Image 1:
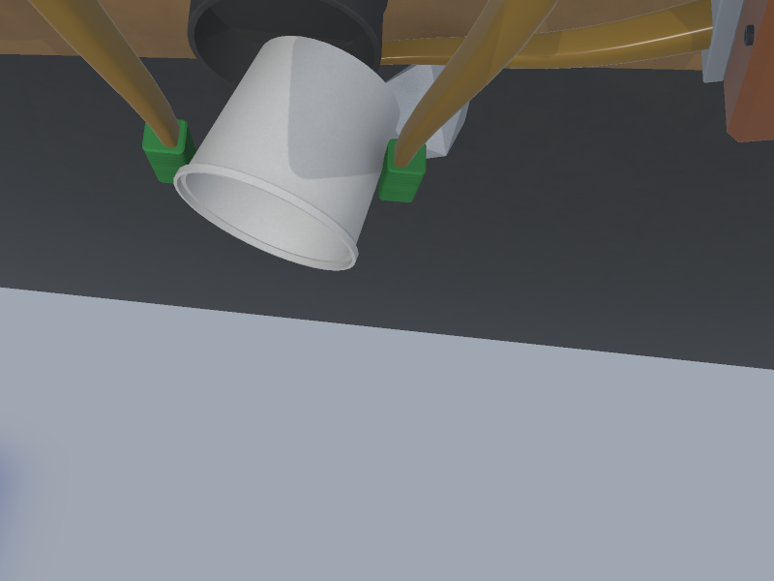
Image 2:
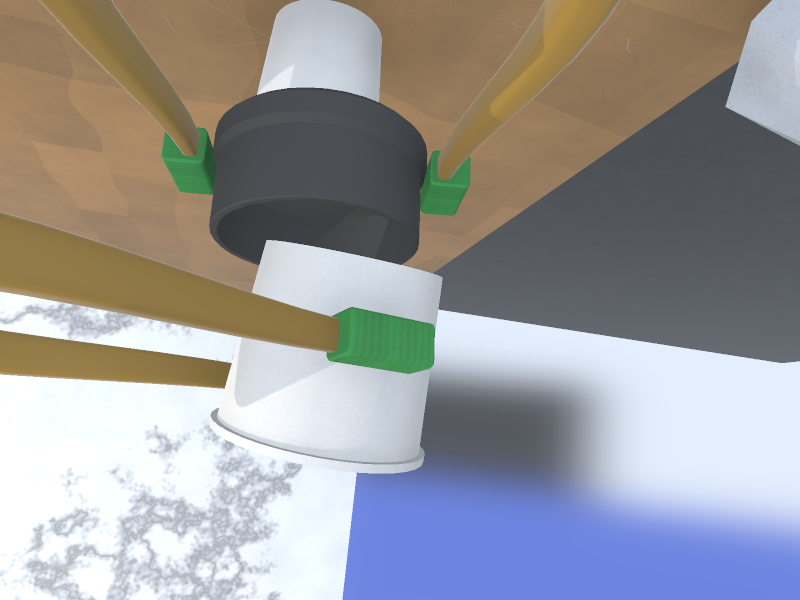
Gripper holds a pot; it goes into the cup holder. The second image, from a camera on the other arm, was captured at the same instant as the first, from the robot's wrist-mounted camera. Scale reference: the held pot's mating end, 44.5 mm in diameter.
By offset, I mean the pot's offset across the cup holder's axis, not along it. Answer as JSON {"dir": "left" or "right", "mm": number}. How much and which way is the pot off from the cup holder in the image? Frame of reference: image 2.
{"dir": "right", "mm": 10.4}
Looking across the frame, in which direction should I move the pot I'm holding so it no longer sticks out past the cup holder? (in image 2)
To the left.
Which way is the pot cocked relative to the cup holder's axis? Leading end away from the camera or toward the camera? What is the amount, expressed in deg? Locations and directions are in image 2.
Toward, 18°
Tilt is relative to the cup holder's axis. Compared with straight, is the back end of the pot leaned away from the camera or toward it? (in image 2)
Away from the camera
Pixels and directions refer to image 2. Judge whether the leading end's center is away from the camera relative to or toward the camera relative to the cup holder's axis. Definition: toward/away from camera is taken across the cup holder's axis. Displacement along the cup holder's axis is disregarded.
Toward
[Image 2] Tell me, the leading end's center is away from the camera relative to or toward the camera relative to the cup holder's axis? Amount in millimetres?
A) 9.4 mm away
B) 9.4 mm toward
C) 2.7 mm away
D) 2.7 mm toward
B
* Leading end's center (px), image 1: (329, 90)
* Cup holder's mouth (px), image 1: (286, 52)
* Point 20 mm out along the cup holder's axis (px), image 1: (281, 115)
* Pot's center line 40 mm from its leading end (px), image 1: (273, 208)
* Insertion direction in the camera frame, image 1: [0.03, -0.97, 0.25]
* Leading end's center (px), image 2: (355, 260)
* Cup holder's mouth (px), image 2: (315, 242)
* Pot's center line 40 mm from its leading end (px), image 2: (322, 417)
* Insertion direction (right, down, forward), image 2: [0.04, -0.95, 0.30]
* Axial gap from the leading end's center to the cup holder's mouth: 7.6 mm
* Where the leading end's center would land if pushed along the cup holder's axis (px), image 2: (356, 232)
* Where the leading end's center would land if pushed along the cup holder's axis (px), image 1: (330, 68)
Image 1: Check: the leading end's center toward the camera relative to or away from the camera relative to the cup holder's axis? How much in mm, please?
Away, 4.9 mm
